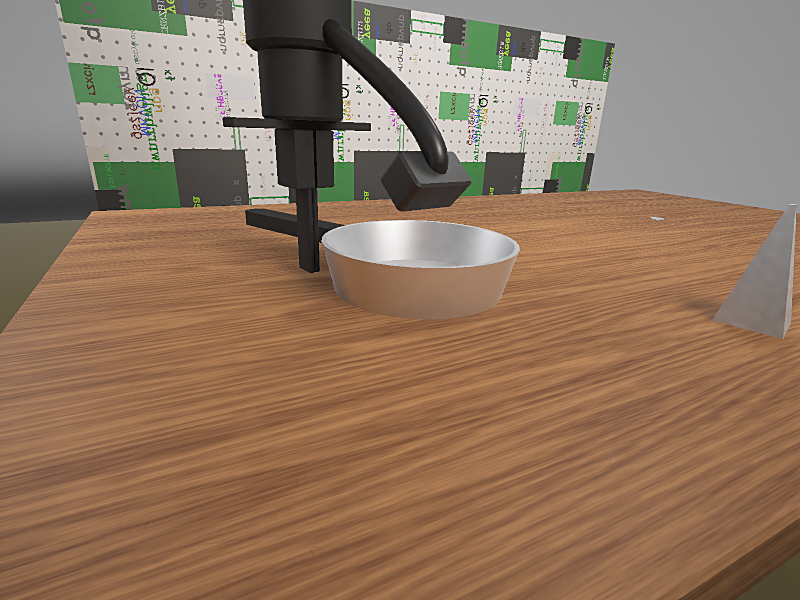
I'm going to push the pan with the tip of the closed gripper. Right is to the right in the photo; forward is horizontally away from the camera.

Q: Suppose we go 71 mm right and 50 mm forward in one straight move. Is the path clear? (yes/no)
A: no
